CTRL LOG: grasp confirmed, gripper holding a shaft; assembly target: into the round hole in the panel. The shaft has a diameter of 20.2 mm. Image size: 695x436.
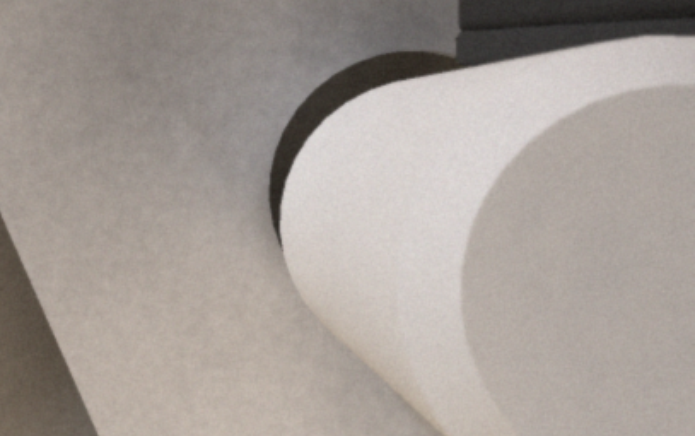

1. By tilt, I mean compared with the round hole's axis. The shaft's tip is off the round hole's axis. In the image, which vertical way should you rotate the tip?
Up
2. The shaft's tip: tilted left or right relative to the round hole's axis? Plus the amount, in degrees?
0°
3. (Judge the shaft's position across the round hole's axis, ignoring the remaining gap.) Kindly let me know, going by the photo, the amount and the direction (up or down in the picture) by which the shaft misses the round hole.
Down, 2 mm
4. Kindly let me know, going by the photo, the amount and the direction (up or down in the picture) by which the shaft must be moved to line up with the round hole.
Up, 2 mm
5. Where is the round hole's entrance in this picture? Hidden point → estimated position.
[415, 192]
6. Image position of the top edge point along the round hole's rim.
[418, 50]
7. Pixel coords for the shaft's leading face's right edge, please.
[547, 224]
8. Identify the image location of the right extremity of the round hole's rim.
[567, 194]
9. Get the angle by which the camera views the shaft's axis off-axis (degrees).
12
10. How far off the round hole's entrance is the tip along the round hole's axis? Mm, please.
Can't tell exactly from nearly end-on: probably 0 to 9 mm. A side view would settle it.
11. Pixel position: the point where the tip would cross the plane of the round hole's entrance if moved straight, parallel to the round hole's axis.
[416, 218]
